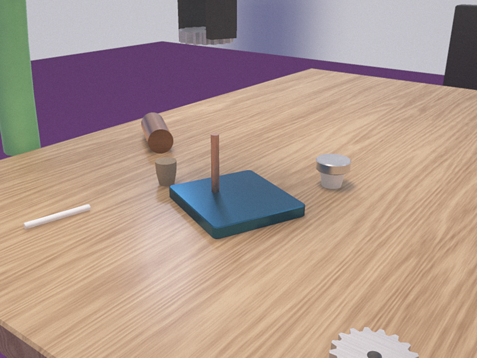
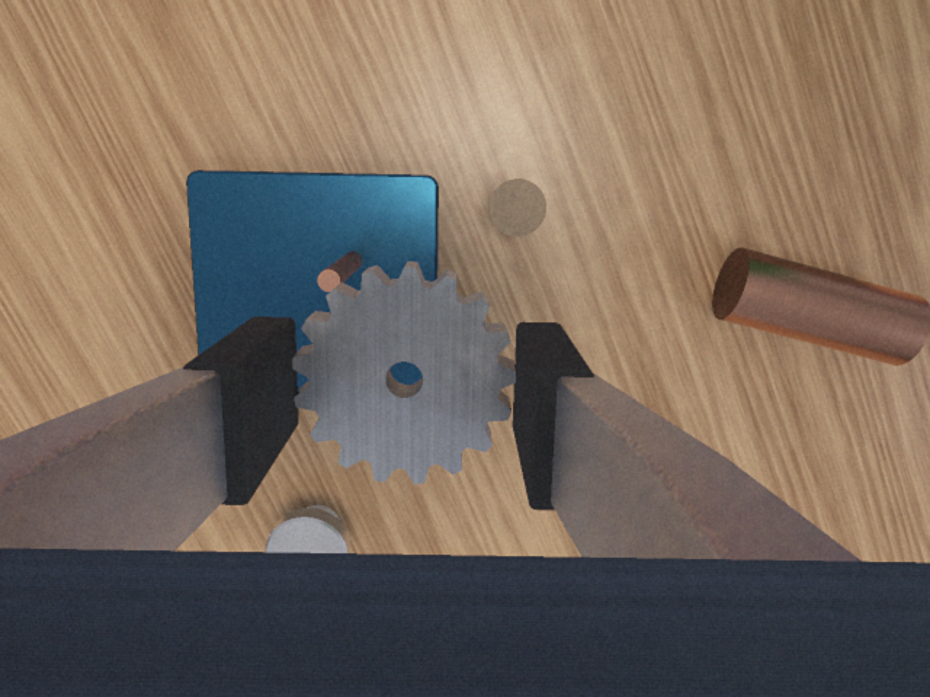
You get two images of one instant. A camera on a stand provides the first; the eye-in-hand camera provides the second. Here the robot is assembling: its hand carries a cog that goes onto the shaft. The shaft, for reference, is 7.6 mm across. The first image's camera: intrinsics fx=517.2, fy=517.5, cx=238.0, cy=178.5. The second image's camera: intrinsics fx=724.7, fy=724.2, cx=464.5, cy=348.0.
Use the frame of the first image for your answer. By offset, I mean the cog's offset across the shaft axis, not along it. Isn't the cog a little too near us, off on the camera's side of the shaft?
No

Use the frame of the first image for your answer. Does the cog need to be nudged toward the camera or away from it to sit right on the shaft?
Toward it

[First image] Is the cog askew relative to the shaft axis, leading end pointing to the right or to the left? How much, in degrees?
0°
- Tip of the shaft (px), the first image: (214, 134)
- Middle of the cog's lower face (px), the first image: (206, 41)
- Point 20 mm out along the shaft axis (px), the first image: (214, 112)
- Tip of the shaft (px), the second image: (328, 280)
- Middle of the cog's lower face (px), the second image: (407, 367)
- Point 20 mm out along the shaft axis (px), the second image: (317, 290)
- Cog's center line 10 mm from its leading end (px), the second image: (404, 379)
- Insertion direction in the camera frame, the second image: [-0.01, -0.24, 0.97]
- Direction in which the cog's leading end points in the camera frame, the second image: [-0.01, -0.24, 0.97]
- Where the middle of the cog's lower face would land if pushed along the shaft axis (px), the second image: (423, 307)
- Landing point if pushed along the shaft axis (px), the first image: (207, 124)
